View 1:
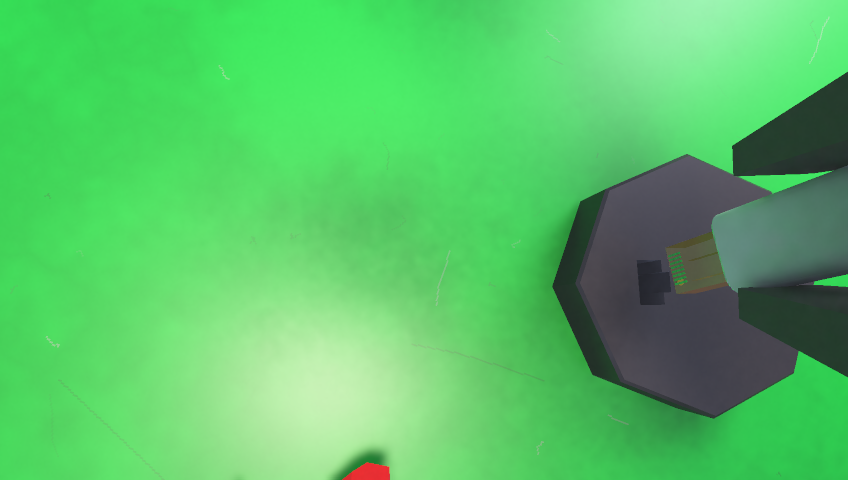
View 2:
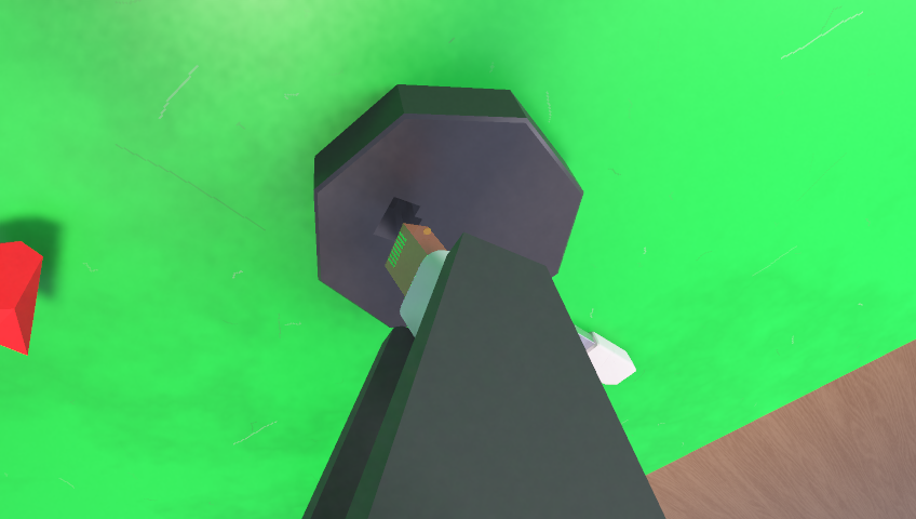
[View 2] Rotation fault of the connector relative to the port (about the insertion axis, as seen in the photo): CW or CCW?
CCW
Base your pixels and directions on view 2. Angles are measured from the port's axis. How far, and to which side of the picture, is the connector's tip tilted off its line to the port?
18° to the left
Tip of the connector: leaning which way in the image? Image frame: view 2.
Left
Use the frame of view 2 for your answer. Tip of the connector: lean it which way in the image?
Right
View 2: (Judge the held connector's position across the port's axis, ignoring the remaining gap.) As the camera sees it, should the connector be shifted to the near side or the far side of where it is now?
the far side
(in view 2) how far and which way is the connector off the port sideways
1.2 mm right
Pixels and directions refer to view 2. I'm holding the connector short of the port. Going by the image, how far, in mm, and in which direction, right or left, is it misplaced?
1.2 mm, right
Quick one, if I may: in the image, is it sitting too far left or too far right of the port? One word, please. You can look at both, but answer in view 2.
right
